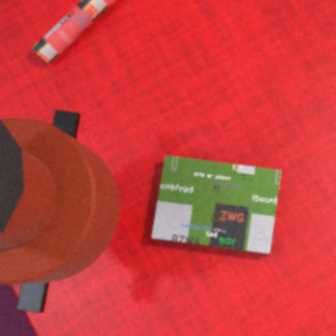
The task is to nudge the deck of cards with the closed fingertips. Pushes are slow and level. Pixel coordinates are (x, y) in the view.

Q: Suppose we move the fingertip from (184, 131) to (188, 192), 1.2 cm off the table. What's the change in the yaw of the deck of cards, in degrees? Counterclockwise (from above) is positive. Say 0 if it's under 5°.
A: 24
